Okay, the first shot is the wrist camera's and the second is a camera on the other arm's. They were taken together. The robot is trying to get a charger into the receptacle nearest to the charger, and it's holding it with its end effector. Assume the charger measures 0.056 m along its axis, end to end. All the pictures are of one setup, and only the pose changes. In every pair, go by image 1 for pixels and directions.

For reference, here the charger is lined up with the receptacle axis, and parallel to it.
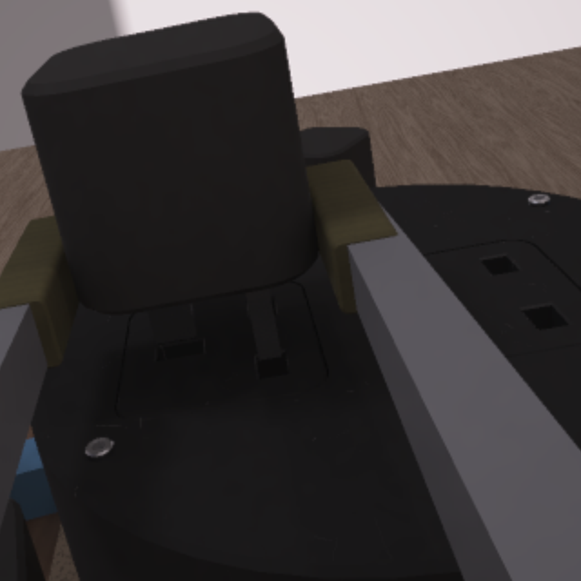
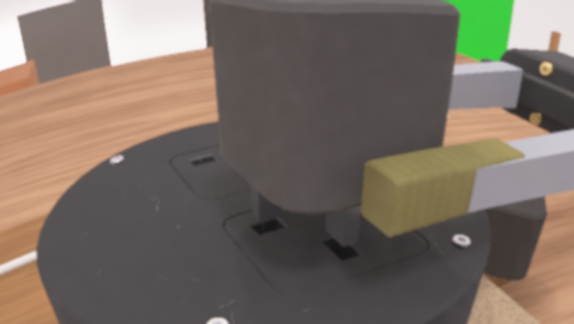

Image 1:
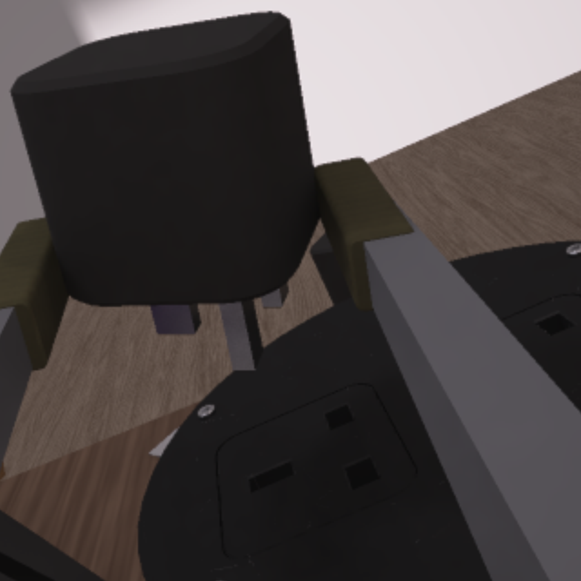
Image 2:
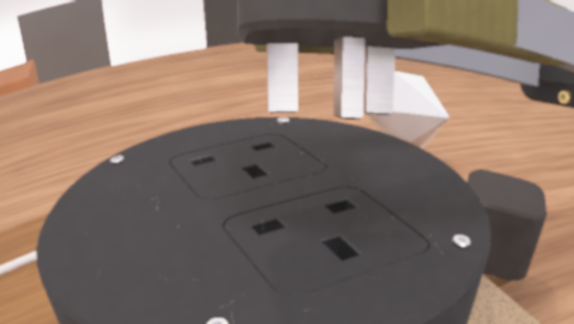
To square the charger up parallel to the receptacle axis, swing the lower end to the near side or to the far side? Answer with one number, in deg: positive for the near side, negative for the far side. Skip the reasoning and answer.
9.2
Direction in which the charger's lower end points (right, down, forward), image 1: [0.20, 0.92, 0.33]

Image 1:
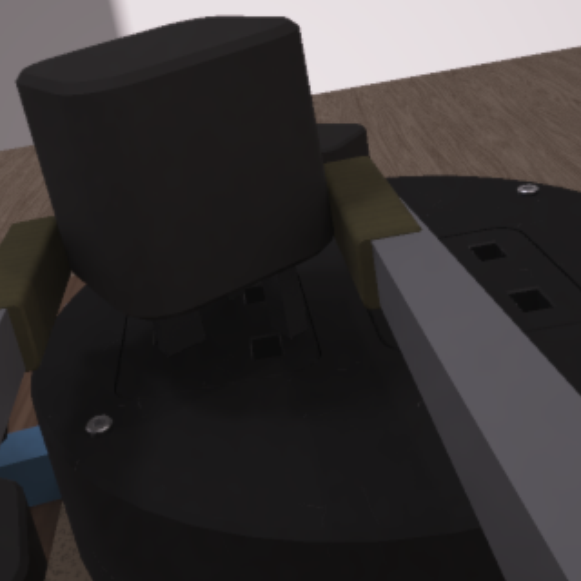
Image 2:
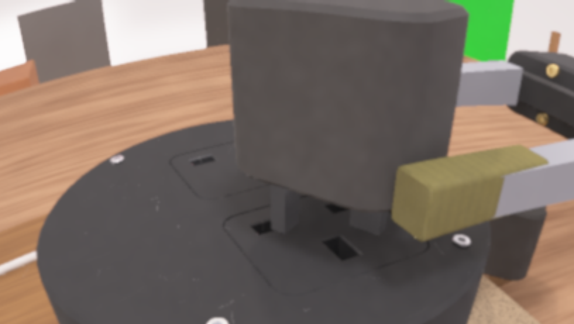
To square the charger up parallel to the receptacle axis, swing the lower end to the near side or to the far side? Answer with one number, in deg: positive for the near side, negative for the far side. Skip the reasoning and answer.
0.0
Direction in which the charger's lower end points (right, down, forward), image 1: [0.21, 0.92, 0.33]

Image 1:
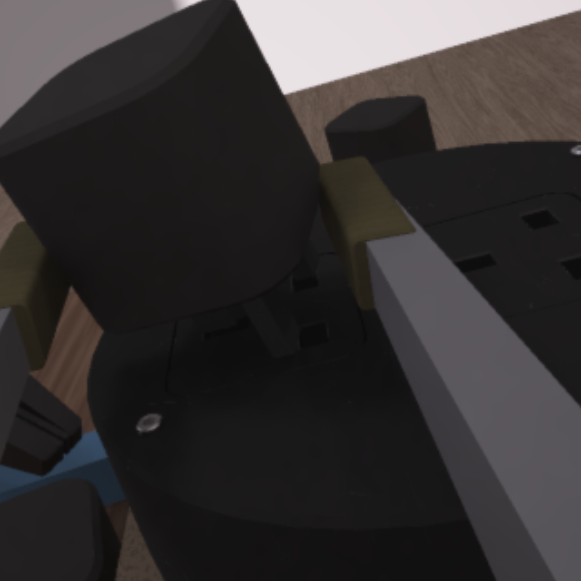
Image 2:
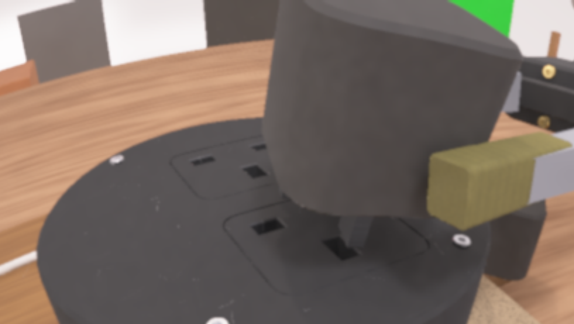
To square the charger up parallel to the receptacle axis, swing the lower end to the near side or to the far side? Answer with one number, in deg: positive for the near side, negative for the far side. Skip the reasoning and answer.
3.5
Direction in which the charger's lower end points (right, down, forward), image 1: [0.48, 0.80, 0.36]
